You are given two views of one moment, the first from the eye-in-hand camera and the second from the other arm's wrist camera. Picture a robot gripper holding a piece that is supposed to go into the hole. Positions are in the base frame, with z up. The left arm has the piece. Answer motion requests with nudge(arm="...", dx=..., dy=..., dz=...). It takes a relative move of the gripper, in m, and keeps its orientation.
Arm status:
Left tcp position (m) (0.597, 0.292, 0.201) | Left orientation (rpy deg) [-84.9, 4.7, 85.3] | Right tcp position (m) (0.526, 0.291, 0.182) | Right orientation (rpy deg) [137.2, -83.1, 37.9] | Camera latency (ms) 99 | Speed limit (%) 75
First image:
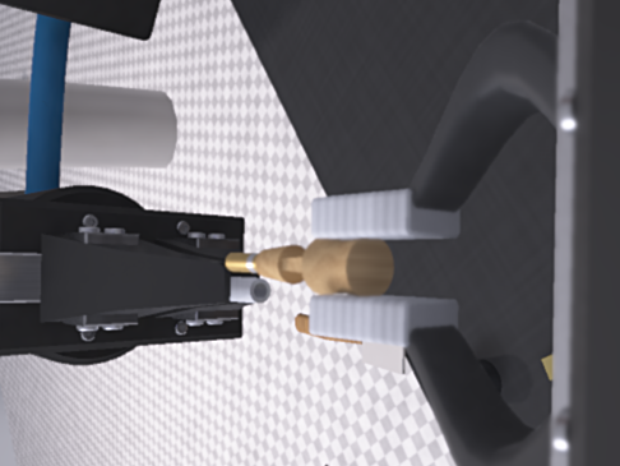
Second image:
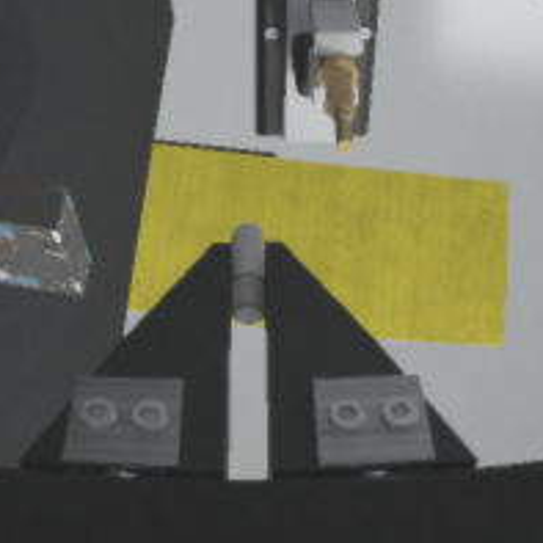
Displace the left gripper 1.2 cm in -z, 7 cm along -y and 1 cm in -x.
nudge(arm="left", dx=-0.010, dy=-0.070, dz=-0.012)

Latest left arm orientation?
[-84.9, 4.7, 85.3]
